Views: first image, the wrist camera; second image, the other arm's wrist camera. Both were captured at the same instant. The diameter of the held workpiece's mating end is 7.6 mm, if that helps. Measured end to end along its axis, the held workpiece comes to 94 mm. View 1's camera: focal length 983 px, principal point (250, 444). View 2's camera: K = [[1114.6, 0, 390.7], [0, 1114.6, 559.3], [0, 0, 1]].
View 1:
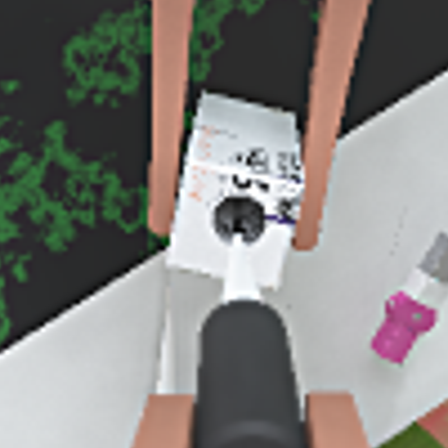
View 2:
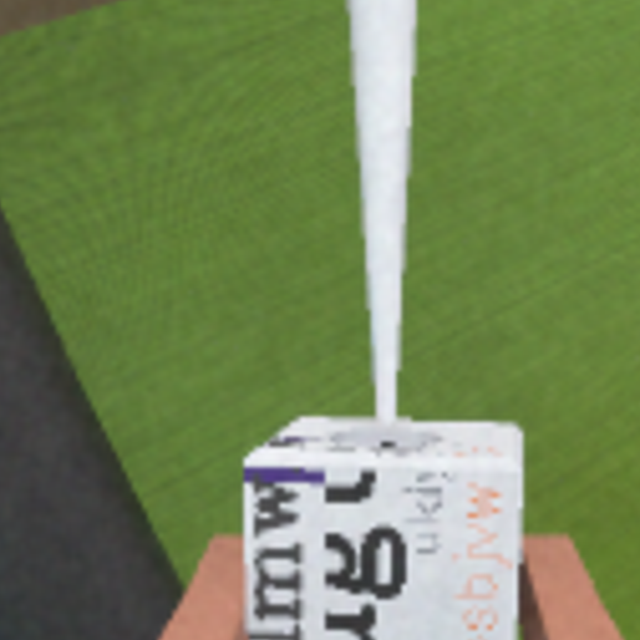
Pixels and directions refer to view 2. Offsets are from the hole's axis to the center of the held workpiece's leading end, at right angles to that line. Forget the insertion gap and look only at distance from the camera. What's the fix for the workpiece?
Move it toward the camera.
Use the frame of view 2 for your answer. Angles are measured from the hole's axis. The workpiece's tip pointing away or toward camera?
away
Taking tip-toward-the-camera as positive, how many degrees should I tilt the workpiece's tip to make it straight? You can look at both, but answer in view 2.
5 degrees
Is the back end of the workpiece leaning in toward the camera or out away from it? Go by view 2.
toward
